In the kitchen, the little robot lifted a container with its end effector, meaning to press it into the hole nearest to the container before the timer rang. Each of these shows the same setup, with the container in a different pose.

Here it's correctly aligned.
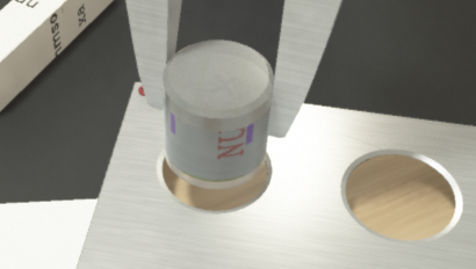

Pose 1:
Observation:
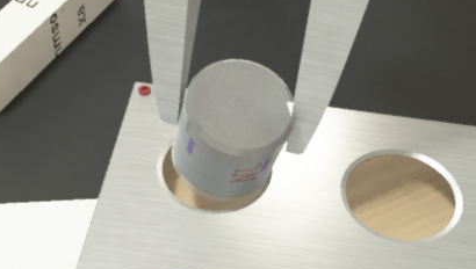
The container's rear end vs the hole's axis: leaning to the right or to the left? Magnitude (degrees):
right, 8 degrees

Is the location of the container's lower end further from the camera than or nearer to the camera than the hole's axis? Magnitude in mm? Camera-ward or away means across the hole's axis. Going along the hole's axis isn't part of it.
further, 1 mm

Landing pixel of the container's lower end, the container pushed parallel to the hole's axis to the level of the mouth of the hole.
(220,165)

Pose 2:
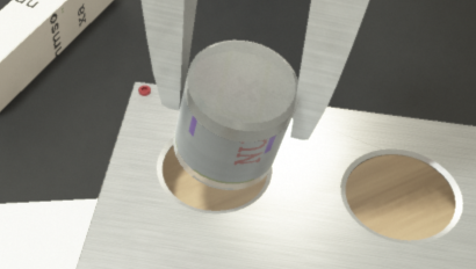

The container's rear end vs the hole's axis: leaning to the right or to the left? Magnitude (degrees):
right, 8 degrees

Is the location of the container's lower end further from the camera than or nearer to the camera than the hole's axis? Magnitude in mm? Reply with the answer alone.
nearer, 1 mm

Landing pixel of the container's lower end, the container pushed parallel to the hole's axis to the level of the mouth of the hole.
(222,170)

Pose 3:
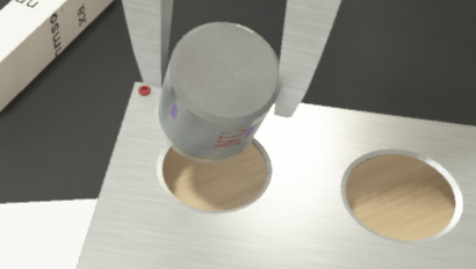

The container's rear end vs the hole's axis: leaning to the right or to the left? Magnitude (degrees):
right, 9 degrees

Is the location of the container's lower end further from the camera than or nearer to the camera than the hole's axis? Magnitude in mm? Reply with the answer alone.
further, 10 mm

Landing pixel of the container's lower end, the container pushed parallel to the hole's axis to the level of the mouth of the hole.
(205,148)

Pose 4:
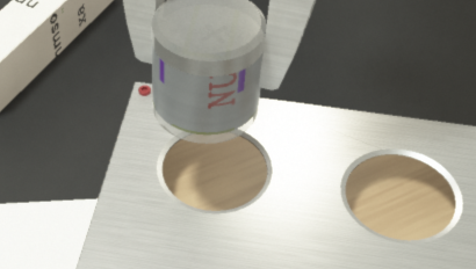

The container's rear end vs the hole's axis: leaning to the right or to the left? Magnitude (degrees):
right, 1 degree

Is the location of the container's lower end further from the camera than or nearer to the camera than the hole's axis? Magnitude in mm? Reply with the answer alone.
further, 5 mm

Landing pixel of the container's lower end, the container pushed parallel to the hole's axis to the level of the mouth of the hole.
(203,157)

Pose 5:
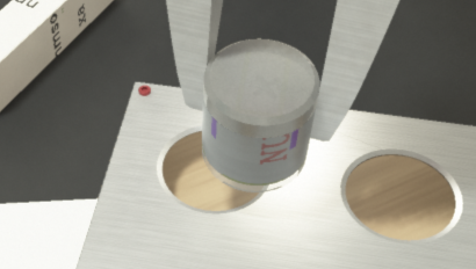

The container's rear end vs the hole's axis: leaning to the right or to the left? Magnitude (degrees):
0 degrees

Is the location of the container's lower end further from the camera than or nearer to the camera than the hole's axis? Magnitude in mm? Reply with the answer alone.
nearer, 5 mm

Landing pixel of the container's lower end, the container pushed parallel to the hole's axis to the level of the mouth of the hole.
(251,179)

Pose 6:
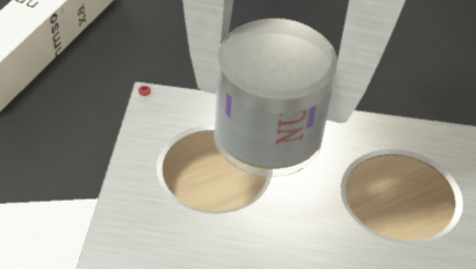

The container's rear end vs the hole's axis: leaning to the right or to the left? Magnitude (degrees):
right, 1 degree

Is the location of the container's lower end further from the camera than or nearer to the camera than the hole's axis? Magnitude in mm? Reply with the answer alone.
nearer, 6 mm

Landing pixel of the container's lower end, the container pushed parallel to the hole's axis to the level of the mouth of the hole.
(262,183)

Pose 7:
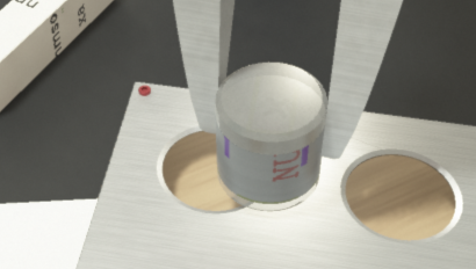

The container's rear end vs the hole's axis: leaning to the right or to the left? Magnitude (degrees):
left, 3 degrees

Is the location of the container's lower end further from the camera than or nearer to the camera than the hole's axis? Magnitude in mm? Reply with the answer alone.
nearer, 4 mm

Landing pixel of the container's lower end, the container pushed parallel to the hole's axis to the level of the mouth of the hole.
(267,179)
